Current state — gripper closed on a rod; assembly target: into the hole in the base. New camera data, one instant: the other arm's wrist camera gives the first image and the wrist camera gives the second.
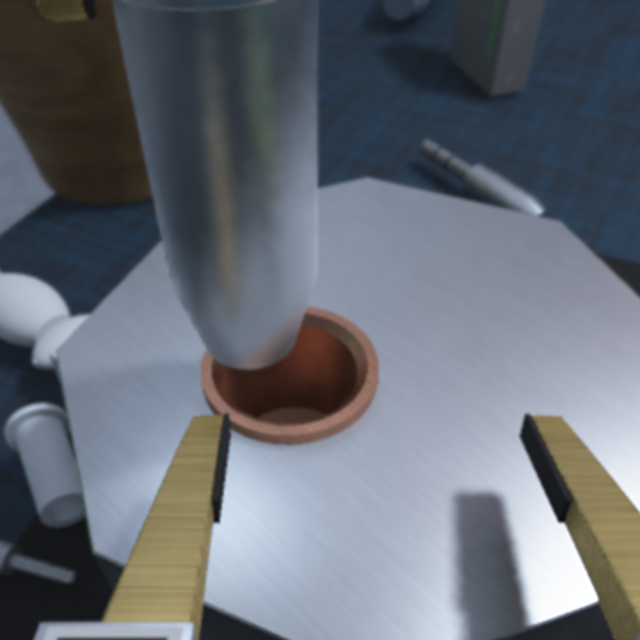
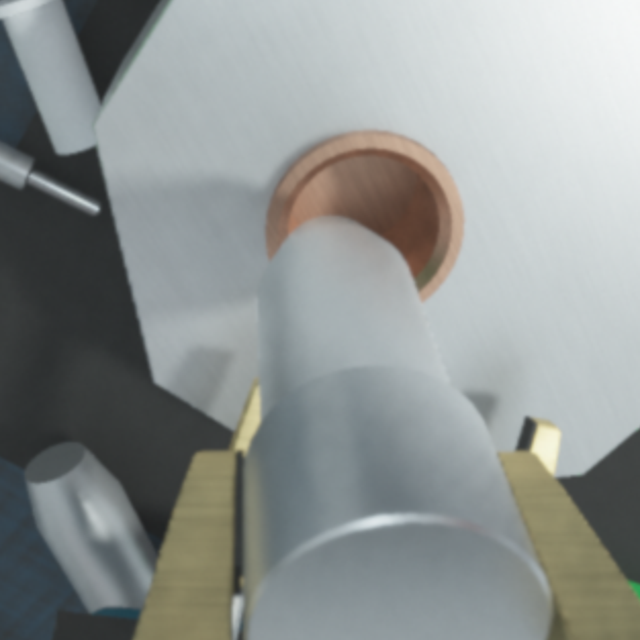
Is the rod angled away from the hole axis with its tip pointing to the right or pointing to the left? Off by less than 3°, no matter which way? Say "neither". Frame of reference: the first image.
neither
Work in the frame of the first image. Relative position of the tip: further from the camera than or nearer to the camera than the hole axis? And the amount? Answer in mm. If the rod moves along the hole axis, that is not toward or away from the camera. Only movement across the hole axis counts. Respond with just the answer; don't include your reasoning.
nearer, 1.8 mm
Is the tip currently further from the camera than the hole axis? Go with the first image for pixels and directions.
no
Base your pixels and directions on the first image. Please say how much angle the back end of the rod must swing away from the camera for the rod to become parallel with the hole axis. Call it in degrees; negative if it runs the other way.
0.0
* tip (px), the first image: (250, 336)
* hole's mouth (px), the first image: (289, 364)
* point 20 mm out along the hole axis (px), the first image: (285, 289)
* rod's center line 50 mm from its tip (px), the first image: (223, 67)
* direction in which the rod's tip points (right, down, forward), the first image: [0.02, 0.63, 0.78]
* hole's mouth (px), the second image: (364, 235)
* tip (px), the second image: (328, 263)
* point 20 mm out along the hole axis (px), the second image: (376, 281)
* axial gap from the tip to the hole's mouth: 10.6 mm
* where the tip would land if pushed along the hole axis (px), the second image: (324, 240)
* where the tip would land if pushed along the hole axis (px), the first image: (254, 373)
